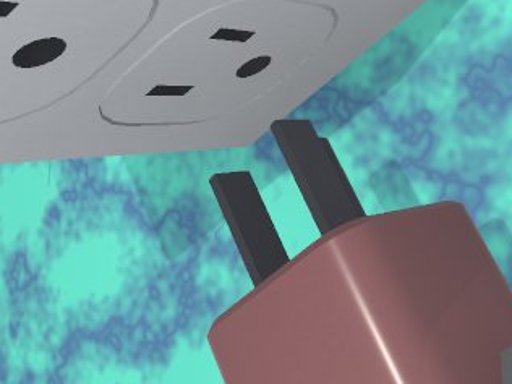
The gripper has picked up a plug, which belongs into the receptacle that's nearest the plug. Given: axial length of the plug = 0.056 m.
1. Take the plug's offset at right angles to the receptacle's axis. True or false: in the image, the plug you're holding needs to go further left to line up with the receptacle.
True
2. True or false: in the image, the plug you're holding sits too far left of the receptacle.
False
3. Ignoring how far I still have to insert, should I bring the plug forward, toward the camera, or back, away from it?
I should bring it forward.
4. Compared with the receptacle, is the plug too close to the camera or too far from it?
Too far
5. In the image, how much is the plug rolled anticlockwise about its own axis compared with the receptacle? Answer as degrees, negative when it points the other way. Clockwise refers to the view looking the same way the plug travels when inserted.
+4.4
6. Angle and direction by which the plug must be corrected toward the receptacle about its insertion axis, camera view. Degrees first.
4.4° clockwise
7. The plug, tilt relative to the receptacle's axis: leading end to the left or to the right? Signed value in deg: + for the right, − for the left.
+1.6
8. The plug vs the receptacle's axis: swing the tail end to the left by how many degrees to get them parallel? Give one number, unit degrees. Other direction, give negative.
-1.6
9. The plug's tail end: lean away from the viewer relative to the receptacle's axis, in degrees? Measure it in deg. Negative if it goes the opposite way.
-2.3
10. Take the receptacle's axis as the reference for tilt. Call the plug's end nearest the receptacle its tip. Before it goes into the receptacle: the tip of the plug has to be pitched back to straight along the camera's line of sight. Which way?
Toward the lens
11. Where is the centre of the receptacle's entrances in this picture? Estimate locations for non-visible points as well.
(226, 65)
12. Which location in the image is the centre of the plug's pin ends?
(284, 146)
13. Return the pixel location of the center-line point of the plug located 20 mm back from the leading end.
(348, 279)
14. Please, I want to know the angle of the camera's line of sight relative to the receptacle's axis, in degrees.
66.4°
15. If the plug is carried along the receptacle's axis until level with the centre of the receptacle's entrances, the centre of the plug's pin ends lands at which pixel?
(243, 67)
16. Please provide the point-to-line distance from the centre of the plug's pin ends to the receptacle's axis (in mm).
4 mm
